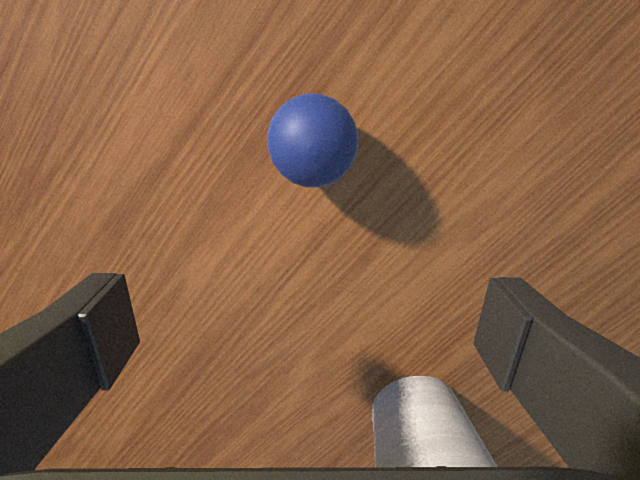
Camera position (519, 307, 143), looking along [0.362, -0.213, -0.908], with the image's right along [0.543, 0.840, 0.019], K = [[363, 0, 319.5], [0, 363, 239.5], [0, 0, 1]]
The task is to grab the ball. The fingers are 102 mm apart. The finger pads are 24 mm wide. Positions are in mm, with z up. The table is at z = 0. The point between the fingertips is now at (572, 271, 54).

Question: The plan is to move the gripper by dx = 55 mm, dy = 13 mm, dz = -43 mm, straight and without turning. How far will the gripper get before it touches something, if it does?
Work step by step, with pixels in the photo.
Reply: Path of the gripper's tip: (309, 310) to (402, 324)
Height above the table: 54 mm to 12 mm
Nothing is in the way.
Answer: All the way
